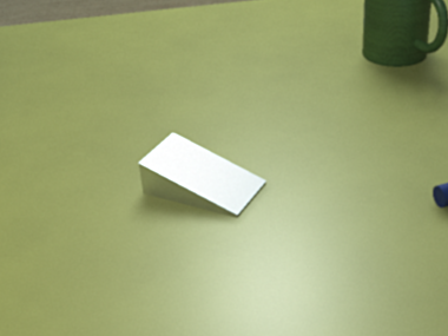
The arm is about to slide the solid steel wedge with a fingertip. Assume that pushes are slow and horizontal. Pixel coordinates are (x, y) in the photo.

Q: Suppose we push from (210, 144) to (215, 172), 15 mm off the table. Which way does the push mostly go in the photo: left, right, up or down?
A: down

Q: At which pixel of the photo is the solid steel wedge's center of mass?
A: (191, 175)

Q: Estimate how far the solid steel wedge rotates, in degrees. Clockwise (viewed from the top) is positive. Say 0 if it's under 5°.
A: 35
